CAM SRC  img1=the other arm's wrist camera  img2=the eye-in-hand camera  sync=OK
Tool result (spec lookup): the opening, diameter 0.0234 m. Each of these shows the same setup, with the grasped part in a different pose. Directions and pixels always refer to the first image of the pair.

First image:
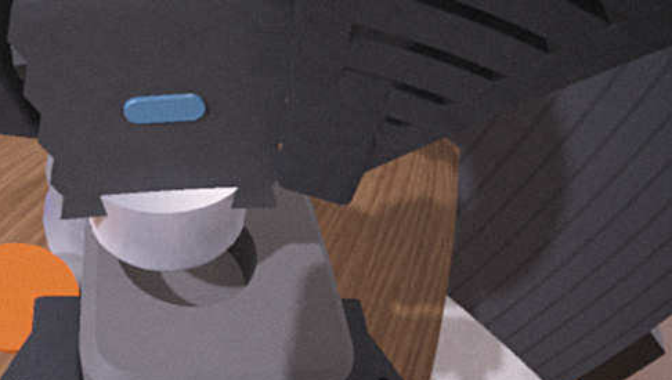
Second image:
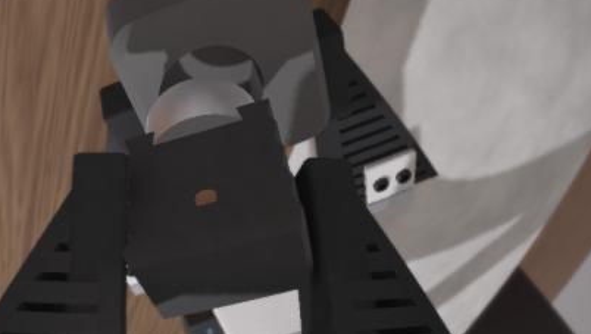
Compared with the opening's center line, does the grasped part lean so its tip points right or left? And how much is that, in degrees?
Right, 5.9 degrees
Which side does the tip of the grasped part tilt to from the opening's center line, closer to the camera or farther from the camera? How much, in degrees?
Farther, 1.6 degrees

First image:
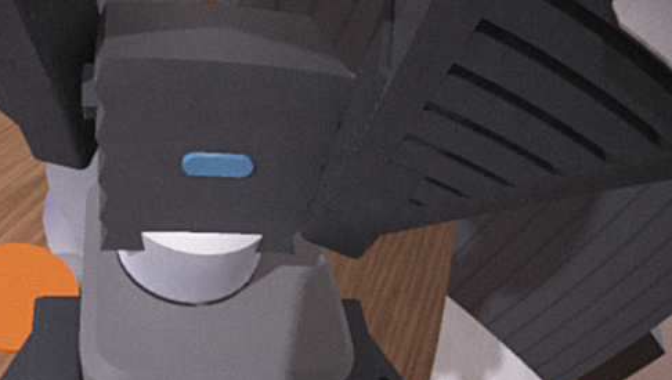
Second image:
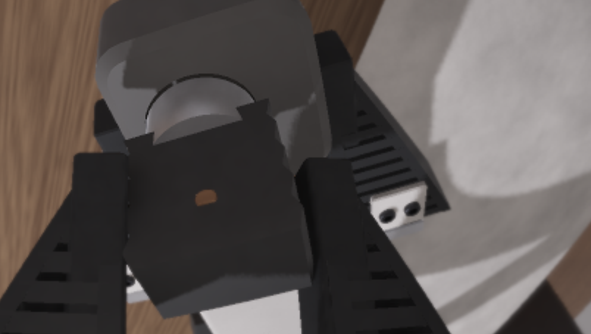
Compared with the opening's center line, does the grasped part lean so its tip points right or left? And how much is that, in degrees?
Left, 0.1 degrees
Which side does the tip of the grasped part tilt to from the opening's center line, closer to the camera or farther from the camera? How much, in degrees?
0.0 degrees

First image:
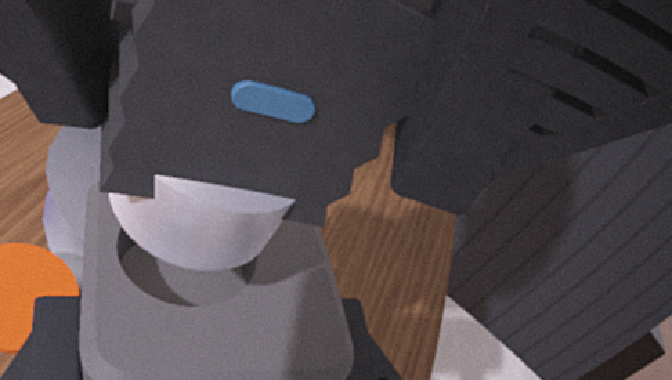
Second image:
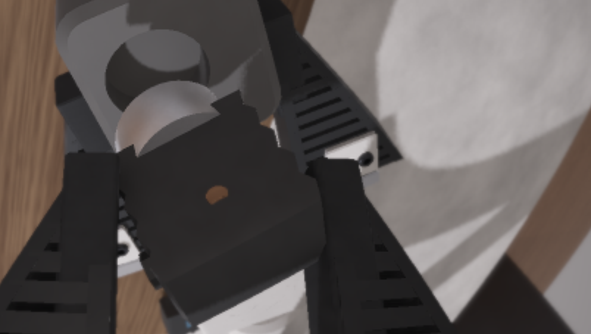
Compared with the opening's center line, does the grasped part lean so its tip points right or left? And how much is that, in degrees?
Left, 10.5 degrees
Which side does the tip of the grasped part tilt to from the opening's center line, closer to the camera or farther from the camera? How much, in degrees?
Farther, 1.0 degrees
